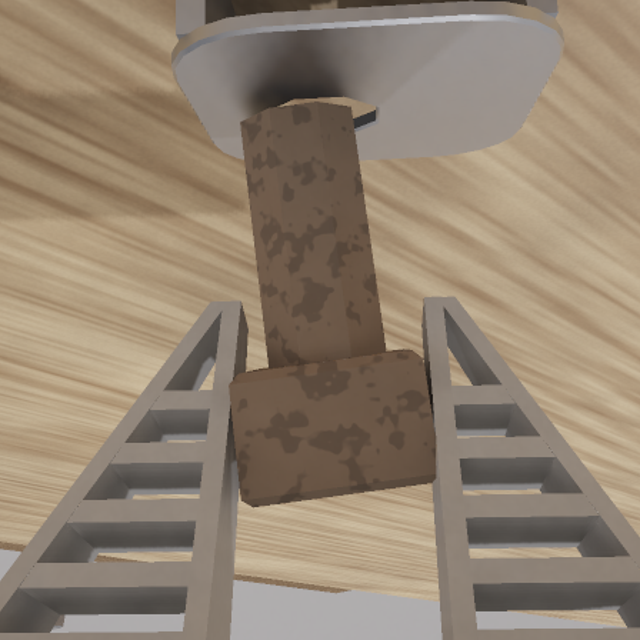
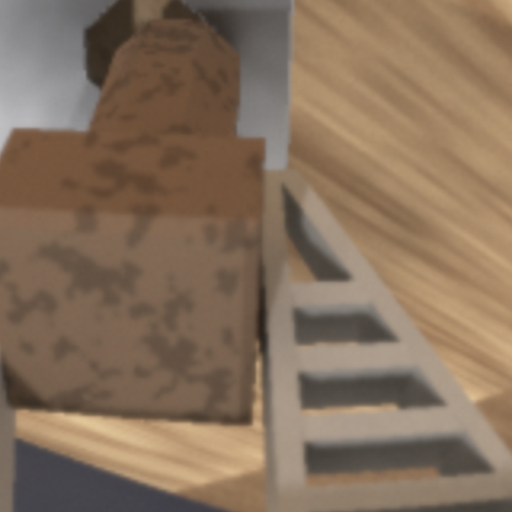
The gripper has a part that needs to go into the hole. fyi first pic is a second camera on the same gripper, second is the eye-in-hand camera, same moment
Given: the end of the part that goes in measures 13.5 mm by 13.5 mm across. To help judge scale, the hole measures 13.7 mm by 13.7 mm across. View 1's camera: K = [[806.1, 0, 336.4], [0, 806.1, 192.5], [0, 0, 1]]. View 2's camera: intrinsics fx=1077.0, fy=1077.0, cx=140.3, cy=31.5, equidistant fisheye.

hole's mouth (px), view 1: x=322, y=118
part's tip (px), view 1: x=297, y=120
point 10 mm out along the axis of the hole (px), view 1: x=325, y=195
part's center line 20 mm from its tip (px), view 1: x=318, y=281
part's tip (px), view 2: x=178, y=76
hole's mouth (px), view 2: x=150, y=54
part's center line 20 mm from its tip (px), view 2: x=155, y=173
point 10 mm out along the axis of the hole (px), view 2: x=146, y=102
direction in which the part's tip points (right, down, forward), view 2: [0.13, -0.41, 0.90]
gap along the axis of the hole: 1 mm
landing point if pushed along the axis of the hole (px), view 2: x=178, y=72
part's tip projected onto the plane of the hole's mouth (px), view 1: x=297, y=113
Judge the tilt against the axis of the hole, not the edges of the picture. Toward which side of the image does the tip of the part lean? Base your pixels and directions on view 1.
Left
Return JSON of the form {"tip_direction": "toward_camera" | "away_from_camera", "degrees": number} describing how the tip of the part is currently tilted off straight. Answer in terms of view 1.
{"tip_direction": "toward_camera", "degrees": 3}
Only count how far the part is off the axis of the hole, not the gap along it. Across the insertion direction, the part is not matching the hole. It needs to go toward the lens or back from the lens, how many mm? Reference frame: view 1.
Back from the lens, 2 mm.
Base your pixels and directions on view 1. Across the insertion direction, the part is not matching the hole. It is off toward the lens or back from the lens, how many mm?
Toward the lens, 2 mm.
